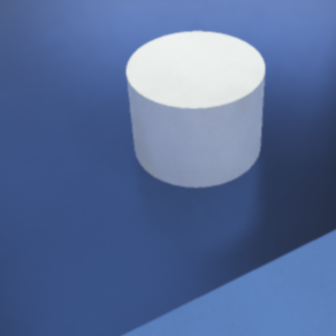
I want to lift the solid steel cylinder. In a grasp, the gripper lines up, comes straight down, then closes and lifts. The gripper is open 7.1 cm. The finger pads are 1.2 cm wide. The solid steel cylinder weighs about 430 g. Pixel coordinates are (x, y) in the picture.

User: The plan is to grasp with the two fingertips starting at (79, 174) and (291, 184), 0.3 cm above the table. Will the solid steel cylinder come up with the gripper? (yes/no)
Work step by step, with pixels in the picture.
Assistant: Way in: clear.
The fingers overlap it by 3.1 cm from their tips.
They meet a corner or a slope.
That's too steep for friction to hold.
Answer: no
